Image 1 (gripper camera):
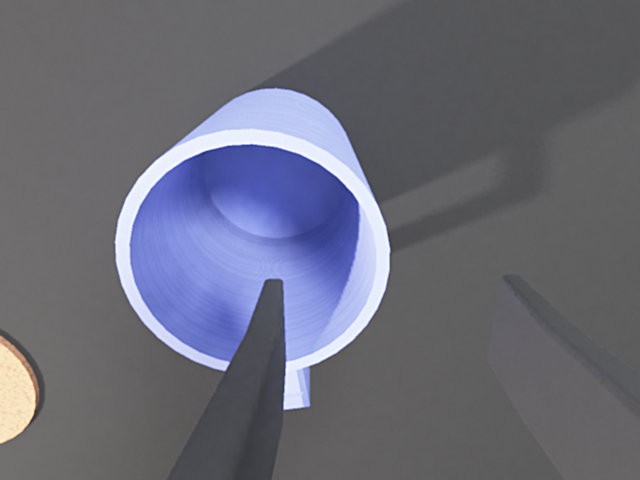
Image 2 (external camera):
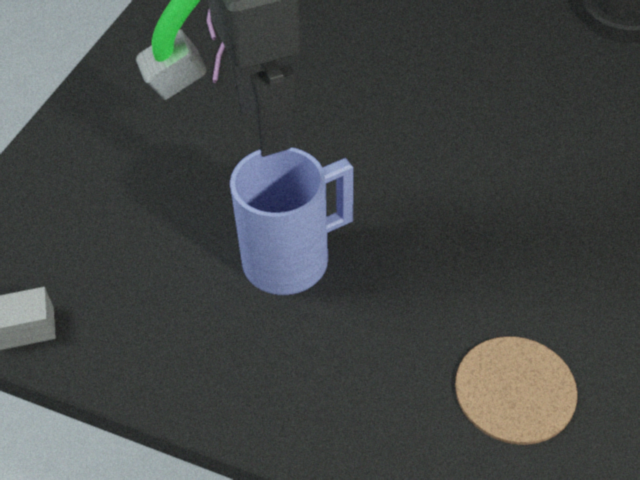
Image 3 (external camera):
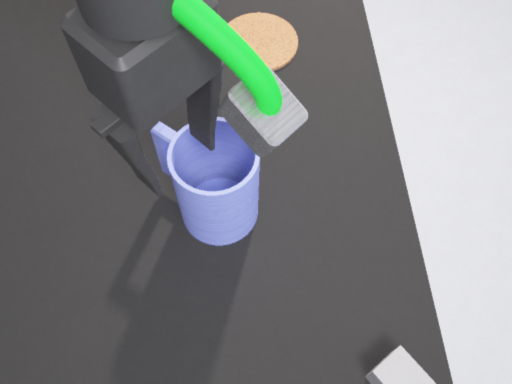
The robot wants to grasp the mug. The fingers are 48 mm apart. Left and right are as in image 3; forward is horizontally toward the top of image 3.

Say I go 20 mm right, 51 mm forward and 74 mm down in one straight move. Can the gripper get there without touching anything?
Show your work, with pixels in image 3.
Path of the gripper's tip: (176, 162) to (213, 157)
Height above the table: 126 mm to 52 mm
After 37 mm, a finger hits the mug at (179, 185).
Answer: No.
